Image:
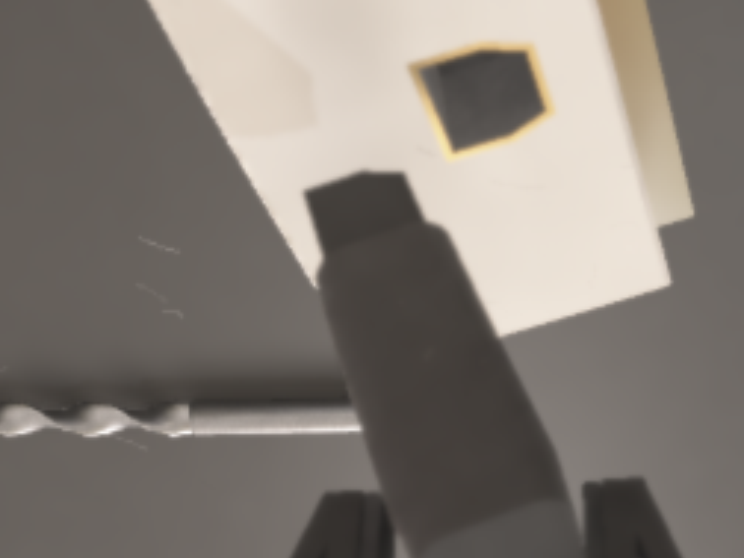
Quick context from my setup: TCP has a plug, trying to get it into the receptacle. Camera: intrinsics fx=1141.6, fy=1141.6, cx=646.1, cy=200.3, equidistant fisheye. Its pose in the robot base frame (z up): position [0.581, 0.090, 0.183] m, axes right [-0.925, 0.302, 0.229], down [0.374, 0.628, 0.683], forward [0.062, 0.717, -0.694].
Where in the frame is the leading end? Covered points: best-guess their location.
[364, 217]

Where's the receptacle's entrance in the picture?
[486, 96]

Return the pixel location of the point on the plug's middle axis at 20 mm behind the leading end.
[407, 329]

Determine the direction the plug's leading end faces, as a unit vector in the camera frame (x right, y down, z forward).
[-0.40, -0.55, 0.74]

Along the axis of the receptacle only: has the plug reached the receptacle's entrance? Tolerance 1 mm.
No

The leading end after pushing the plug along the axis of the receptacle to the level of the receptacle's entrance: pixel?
[361, 171]

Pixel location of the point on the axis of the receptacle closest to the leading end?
[495, 141]

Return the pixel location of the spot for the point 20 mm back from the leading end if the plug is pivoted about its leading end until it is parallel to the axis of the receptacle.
[376, 354]

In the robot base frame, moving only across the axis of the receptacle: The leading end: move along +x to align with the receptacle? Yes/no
No

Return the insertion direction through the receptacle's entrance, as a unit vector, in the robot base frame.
[0.00, 0.00, -1.00]

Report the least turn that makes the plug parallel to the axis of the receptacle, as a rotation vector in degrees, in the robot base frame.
[-4, 12, 0]

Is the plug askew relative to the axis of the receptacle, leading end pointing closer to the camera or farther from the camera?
Farther

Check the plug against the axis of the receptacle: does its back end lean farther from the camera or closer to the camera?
Closer

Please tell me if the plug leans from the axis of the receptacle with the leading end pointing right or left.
Left

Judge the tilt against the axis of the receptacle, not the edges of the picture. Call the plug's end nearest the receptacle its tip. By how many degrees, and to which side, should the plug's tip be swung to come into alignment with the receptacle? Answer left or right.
10 degrees, right

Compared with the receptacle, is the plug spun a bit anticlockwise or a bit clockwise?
clockwise

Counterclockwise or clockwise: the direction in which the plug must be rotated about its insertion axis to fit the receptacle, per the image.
counterclockwise

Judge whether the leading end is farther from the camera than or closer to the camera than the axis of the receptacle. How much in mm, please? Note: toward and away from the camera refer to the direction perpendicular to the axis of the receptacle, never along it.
8.7 mm farther

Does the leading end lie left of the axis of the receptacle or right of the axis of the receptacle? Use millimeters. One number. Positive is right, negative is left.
-15.5

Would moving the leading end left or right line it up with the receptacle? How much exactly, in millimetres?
15.5 mm right
